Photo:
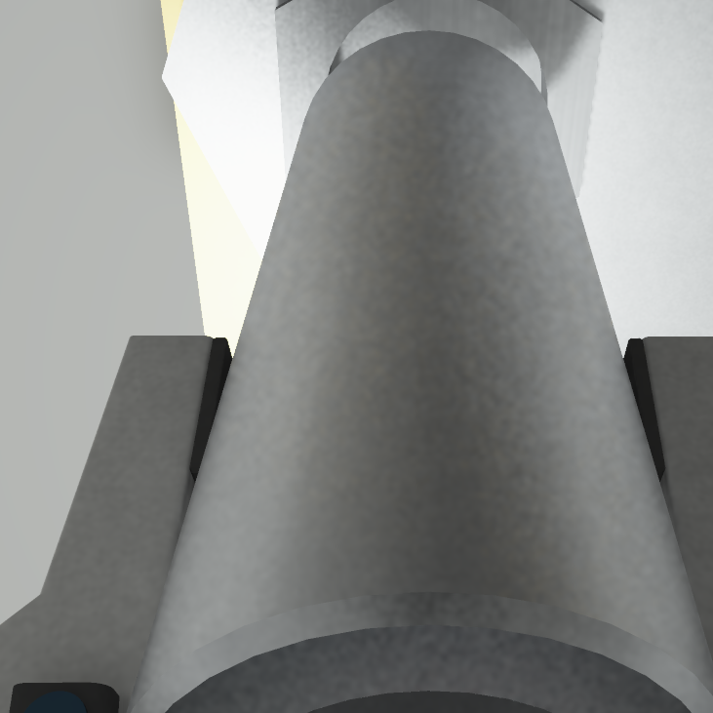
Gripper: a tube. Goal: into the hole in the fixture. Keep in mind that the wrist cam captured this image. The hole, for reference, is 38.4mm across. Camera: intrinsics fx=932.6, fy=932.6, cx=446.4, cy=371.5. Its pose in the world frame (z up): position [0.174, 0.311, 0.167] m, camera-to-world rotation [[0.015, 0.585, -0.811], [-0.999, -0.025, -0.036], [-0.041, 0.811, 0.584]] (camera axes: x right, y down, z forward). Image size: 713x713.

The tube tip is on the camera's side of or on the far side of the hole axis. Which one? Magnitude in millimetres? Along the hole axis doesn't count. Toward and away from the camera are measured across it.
Camera's side, 2 mm
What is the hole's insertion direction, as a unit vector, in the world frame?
[-1.00, 0.00, 0.00]
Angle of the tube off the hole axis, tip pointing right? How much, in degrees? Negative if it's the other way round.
0
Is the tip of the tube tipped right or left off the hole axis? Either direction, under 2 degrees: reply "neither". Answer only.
neither
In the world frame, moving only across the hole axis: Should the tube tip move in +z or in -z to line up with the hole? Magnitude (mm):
+z, 2 mm
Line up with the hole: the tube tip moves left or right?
Right
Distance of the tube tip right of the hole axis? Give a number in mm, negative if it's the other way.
-1
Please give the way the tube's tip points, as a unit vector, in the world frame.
[-1.00, 0.00, 0.00]
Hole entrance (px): (436, 109)
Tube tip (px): (429, 162)
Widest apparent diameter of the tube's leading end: 257 px
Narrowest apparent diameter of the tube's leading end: 242 px
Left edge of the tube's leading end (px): (300, 162)
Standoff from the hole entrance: 26 mm
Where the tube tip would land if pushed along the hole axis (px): (429, 100)
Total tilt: 0 degrees
